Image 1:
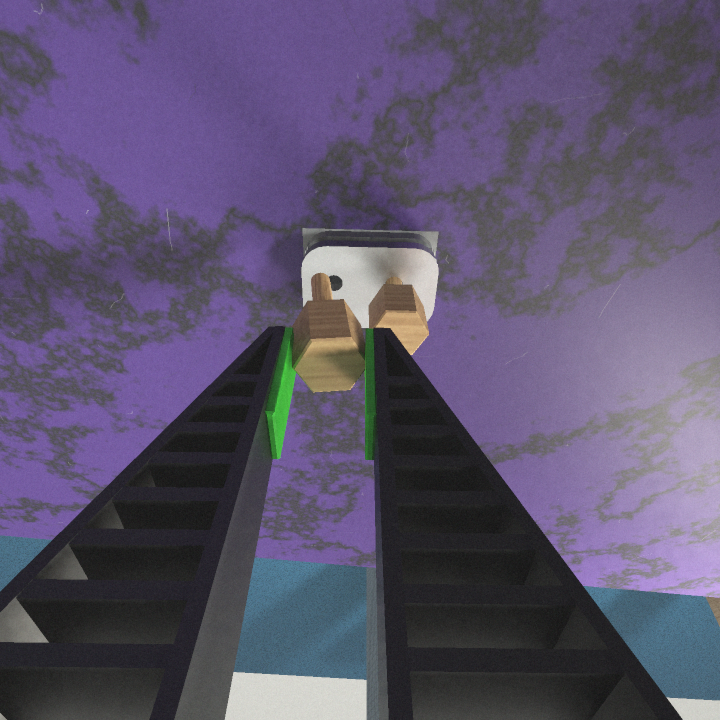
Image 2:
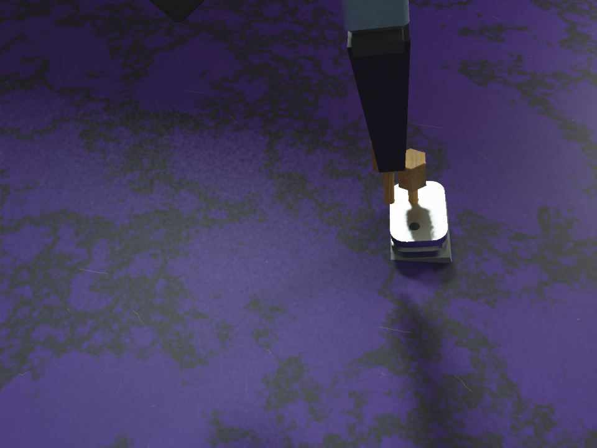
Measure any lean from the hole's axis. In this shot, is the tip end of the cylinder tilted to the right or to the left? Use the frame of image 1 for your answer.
It's tilted to the left.

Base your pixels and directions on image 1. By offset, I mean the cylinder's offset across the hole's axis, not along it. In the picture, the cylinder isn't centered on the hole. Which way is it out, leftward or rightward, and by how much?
Leftward, 4.6 mm

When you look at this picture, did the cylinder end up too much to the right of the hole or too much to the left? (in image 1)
left

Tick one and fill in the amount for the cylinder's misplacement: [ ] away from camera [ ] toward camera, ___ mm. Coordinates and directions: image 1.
Toward camera, 12.4 mm

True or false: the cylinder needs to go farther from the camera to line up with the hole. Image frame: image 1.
True
